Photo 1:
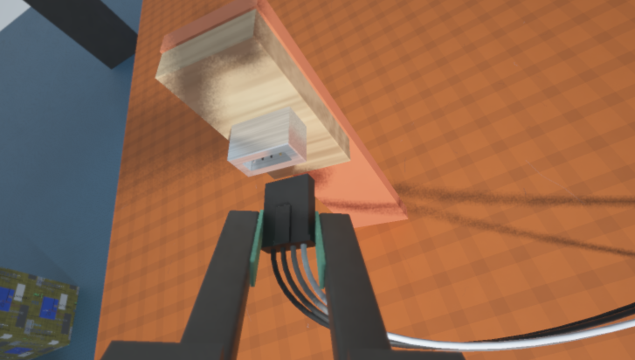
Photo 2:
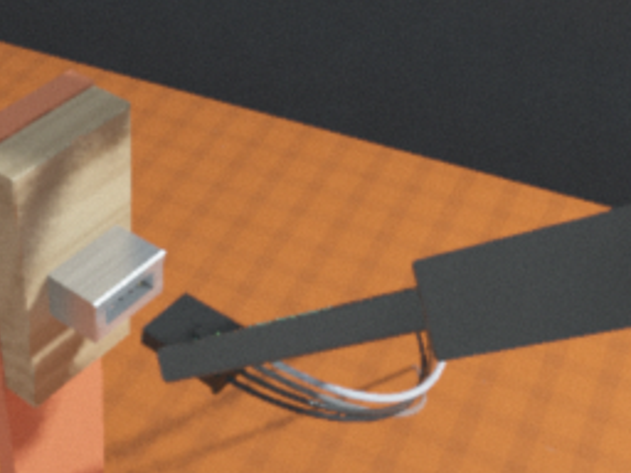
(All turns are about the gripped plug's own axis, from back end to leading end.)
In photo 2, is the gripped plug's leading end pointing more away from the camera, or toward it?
Away
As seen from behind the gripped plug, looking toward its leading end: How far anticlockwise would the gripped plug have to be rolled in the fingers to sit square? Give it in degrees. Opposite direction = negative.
-29
